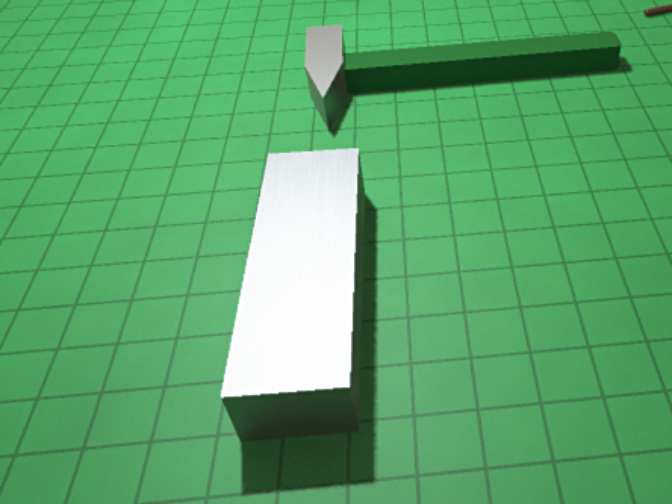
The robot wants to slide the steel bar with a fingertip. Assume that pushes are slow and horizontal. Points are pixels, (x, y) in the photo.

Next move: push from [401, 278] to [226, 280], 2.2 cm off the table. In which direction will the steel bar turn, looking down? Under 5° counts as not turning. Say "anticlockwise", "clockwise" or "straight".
clockwise
